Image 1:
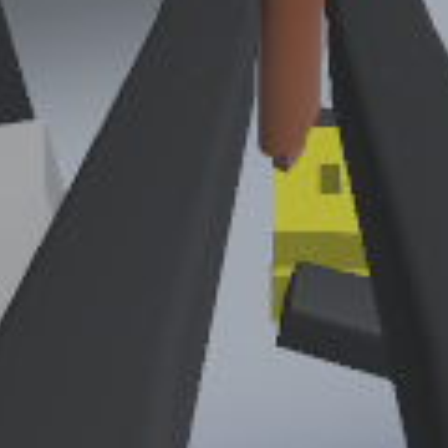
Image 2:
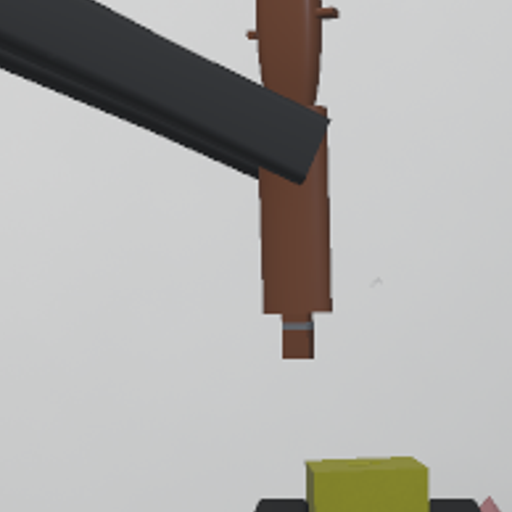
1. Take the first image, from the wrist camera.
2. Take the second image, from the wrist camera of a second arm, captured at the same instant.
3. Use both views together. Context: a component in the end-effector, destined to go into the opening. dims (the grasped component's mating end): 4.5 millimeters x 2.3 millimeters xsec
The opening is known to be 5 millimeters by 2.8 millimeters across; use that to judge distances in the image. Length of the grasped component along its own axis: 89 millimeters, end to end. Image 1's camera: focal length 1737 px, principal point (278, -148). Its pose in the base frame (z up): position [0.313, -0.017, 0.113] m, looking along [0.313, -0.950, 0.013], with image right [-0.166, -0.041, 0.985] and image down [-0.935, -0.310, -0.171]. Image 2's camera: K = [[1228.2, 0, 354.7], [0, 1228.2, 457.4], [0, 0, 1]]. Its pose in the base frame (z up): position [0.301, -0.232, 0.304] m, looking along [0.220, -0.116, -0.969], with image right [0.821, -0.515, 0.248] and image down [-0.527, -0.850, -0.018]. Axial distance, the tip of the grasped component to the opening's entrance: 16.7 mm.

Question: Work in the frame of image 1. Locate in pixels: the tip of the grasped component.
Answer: (288, 158)
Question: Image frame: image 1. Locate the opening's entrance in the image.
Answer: (329, 178)
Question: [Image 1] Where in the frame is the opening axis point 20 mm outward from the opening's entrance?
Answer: (333, 83)
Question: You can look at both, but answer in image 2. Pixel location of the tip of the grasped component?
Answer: (298, 359)
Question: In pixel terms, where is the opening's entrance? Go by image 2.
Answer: (364, 464)
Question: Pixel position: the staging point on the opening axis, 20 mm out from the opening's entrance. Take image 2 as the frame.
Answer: (361, 337)
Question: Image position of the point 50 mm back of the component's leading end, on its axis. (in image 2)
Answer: (289, 37)
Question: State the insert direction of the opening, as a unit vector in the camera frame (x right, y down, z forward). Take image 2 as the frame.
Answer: [0.02, 0.99, 0.12]
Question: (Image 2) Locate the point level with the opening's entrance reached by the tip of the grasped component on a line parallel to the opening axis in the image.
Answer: (301, 462)
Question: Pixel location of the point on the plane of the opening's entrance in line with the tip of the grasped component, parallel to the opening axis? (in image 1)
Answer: (287, 236)
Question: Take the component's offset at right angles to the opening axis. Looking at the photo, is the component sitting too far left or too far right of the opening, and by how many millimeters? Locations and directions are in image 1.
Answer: Too far left, 5.4 mm
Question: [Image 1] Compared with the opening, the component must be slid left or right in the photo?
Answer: Right
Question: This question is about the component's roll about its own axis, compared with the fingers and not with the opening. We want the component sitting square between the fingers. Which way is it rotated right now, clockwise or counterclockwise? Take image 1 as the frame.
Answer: Right now it's rotated clockwise, by 29°.
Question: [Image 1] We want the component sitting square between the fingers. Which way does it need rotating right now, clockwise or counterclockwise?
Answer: It needs rotating counterclockwise, by 29°.
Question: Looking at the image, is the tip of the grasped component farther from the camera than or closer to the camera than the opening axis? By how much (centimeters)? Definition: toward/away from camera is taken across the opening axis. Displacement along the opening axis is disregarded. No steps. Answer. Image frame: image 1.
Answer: closer, 0.98 cm
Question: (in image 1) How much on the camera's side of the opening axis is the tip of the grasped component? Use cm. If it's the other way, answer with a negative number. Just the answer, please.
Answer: 0.98
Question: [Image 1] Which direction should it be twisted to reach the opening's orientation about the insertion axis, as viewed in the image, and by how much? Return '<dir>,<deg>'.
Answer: counterclockwise,29
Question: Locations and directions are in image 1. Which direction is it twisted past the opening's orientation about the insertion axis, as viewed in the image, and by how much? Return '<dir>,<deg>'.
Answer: clockwise,29
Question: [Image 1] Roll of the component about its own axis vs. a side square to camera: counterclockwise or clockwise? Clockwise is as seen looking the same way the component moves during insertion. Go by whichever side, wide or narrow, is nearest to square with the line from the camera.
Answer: clockwise
